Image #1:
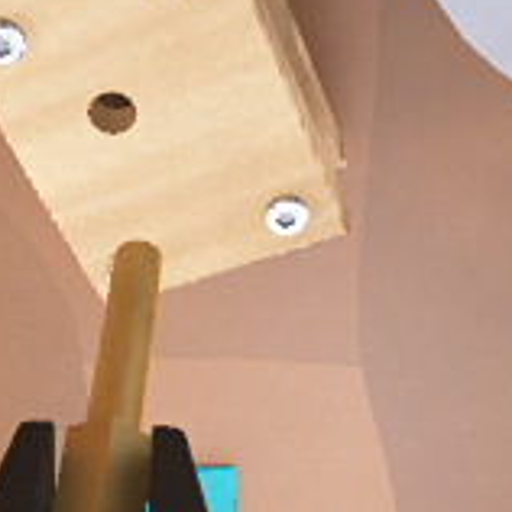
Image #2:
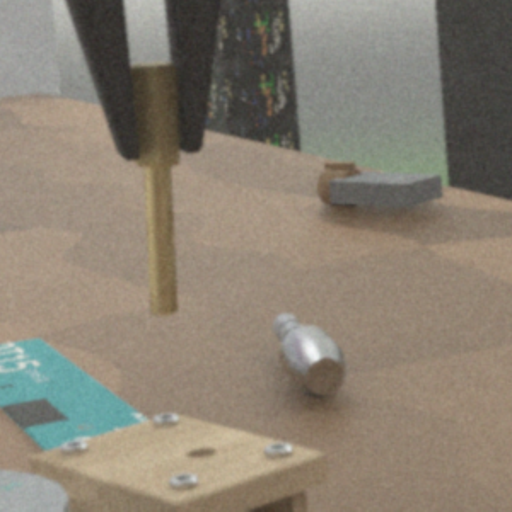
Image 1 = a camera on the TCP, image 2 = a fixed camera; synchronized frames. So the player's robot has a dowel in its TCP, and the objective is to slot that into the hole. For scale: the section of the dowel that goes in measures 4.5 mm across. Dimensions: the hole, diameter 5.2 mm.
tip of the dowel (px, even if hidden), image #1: (138, 255)
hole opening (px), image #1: (112, 113)
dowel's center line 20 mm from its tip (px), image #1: (115, 407)
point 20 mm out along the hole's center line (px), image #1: (97, 230)
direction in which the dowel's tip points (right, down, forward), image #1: [0.12, -0.75, 0.65]
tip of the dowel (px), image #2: (164, 313)
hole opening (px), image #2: (201, 452)
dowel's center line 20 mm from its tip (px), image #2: (158, 192)
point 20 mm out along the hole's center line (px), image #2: (190, 334)
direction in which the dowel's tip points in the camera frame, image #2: [0.04, 0.99, 0.09]
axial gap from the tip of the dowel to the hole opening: 24.2 mm
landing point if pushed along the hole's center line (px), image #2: (177, 457)
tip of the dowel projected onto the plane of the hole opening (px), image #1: (152, 109)

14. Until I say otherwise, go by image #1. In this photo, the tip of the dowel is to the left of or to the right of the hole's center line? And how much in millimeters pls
4.1 mm right

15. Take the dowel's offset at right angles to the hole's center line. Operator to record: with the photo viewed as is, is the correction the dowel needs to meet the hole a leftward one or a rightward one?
Leftward

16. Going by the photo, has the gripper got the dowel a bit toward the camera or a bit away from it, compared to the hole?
A bit toward the camera, 0.9 mm.

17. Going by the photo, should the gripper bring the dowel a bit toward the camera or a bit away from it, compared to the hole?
A bit away from the camera, 0.9 mm.

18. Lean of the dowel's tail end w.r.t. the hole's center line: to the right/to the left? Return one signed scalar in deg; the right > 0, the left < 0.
-2

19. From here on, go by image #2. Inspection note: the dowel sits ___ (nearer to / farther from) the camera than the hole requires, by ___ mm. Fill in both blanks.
Nearer to, 1.3 mm
